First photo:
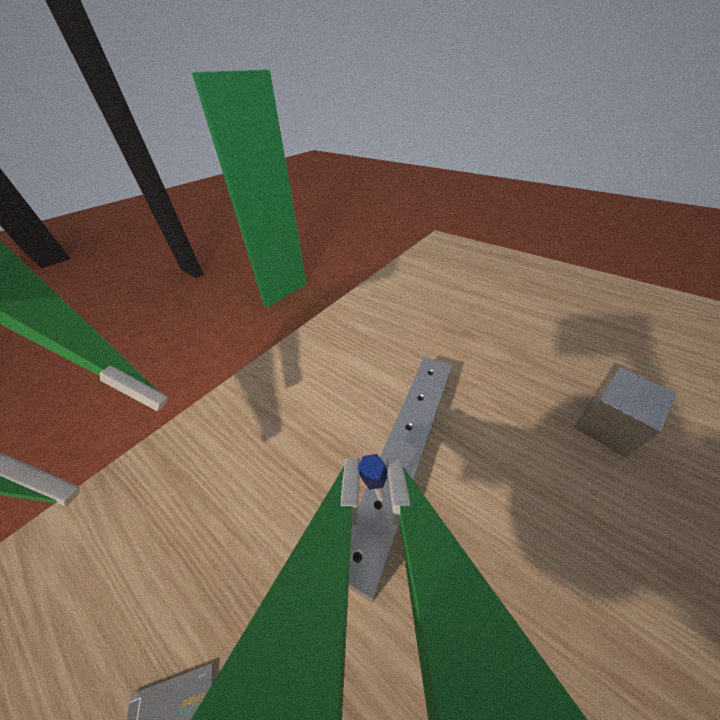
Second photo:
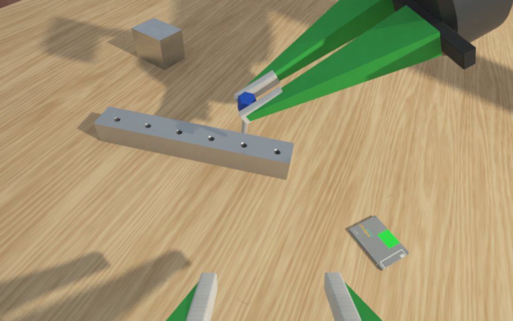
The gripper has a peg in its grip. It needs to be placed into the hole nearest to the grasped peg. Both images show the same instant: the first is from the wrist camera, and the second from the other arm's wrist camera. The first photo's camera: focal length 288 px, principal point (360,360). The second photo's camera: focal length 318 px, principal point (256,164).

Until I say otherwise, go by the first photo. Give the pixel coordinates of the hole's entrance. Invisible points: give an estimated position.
(378,504)

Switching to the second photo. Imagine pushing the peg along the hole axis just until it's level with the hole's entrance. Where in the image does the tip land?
(243,143)

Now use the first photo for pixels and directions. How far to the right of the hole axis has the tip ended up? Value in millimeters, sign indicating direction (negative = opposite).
1.3

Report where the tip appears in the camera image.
(381,495)

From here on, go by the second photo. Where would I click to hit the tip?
(244,131)

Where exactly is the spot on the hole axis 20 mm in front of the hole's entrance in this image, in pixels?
(245,124)

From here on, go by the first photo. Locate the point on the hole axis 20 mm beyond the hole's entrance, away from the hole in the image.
(379,490)

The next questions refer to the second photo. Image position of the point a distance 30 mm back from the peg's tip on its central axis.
(246,102)

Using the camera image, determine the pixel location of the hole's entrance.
(243,145)

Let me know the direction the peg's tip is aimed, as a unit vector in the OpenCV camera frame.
[-0.09, 0.54, 0.83]

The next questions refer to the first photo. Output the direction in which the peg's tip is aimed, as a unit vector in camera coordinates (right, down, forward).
[0.18, 0.69, 0.70]

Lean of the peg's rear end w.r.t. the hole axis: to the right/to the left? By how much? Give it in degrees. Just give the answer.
left, 9°

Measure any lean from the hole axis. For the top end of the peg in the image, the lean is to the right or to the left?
left

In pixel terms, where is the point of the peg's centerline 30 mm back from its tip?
(372,470)

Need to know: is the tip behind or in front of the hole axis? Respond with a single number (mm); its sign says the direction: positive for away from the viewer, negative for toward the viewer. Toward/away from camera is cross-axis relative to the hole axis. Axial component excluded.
0.3

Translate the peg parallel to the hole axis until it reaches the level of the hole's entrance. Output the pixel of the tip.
(380,504)
